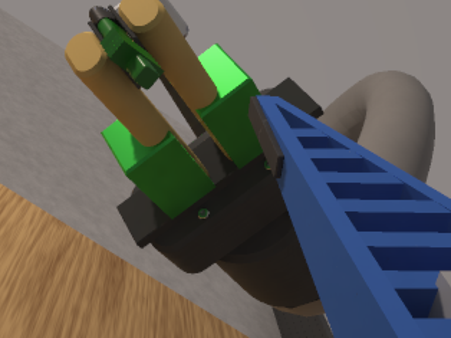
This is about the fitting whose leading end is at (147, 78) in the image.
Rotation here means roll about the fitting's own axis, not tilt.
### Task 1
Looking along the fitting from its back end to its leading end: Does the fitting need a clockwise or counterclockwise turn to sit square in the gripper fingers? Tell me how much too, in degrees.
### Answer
14 degrees counterclockwise
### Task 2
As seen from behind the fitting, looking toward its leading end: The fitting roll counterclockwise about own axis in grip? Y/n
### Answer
no
